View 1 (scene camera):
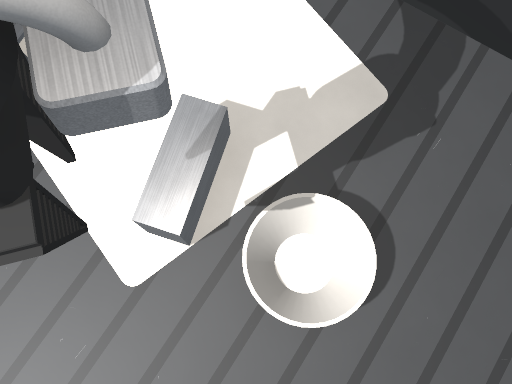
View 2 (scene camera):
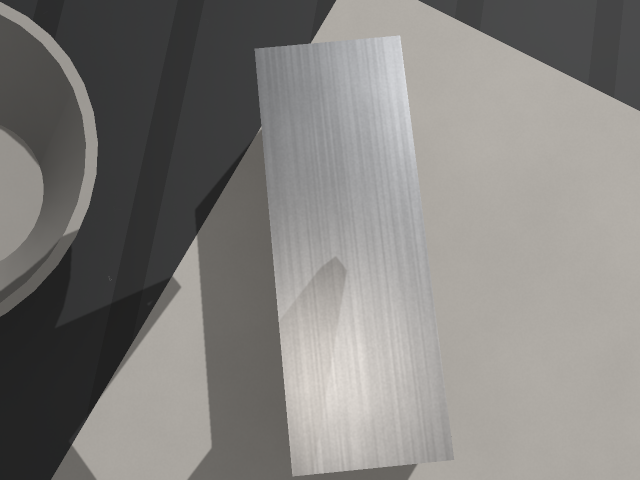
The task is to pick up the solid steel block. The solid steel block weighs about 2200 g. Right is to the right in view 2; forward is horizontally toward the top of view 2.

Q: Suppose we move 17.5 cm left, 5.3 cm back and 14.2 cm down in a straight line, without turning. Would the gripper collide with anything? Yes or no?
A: Yes
